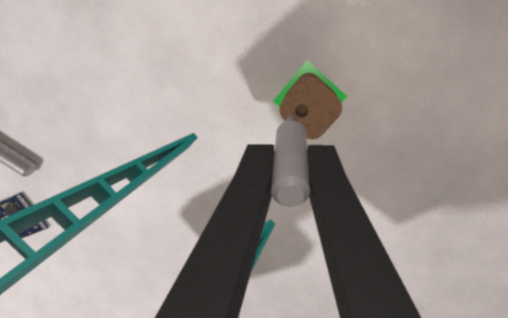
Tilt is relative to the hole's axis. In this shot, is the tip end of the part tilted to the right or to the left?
It's tilted to the left.
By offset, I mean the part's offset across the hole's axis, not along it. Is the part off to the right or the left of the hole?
It's off to the left.
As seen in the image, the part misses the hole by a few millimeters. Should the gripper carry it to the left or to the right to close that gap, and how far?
To the right, 5 mm
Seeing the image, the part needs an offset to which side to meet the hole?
The right
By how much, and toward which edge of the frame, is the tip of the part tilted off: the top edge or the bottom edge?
16° toward the top edge
